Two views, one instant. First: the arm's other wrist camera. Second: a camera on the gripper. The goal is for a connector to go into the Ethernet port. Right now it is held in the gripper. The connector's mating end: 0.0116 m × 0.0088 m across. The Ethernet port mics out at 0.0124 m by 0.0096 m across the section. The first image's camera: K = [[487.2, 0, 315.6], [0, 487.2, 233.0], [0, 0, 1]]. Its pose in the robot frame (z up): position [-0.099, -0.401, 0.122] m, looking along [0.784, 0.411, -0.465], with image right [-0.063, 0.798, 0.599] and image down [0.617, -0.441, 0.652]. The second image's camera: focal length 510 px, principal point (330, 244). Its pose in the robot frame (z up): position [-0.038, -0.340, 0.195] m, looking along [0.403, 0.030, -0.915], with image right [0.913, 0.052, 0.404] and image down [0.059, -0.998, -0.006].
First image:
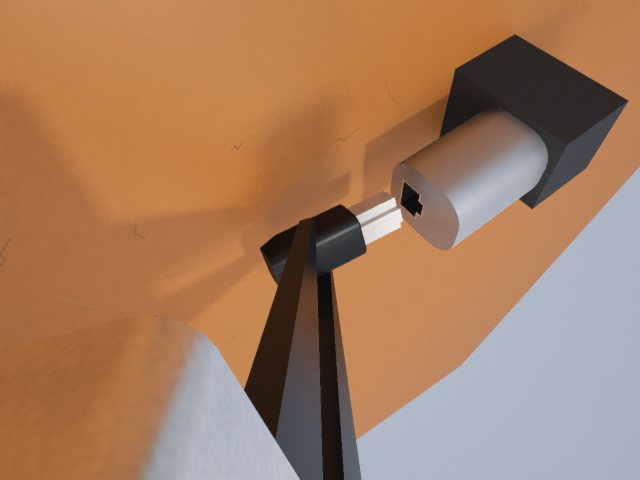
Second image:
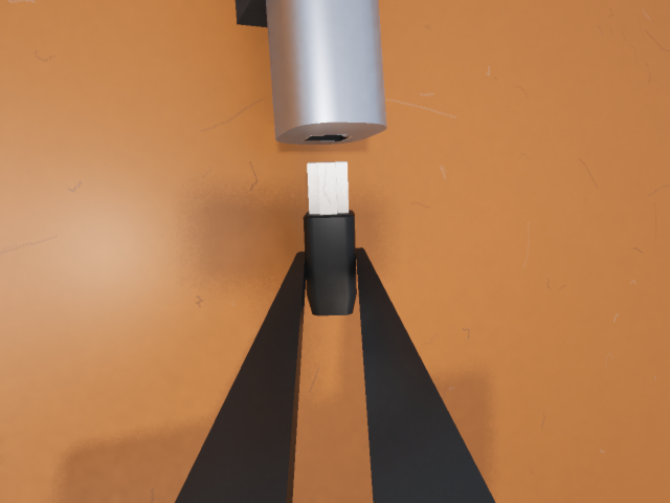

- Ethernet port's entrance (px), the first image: (409, 199)
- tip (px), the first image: (393, 208)
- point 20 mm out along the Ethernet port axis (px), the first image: (363, 230)
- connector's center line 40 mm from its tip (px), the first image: (285, 261)
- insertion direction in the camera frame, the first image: [0.80, -0.52, 0.31]
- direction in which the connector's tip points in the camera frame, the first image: [0.88, -0.43, 0.20]
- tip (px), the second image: (327, 162)
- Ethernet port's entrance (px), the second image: (326, 138)
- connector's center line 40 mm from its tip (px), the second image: (332, 293)
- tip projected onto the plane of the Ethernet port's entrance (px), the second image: (326, 139)
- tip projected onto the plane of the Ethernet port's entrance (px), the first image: (408, 198)
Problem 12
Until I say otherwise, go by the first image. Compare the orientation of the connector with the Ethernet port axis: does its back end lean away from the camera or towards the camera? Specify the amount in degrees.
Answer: away, 6°
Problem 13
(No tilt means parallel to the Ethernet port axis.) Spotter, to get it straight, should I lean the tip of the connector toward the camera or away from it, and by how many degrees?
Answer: Away from the camera, 6°
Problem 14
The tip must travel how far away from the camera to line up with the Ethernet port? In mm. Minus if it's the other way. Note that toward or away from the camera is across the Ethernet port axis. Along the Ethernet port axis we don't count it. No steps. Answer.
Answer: -0.4
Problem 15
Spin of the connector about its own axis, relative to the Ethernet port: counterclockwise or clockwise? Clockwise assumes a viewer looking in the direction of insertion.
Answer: counterclockwise
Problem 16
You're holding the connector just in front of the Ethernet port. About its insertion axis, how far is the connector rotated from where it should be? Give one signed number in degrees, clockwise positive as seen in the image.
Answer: -26°
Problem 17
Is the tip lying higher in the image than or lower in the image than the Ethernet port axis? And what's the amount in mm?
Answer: higher, 0.6 mm
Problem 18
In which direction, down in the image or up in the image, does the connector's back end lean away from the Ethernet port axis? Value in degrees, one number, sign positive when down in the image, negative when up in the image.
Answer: -7
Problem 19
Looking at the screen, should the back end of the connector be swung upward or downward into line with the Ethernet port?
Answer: downward
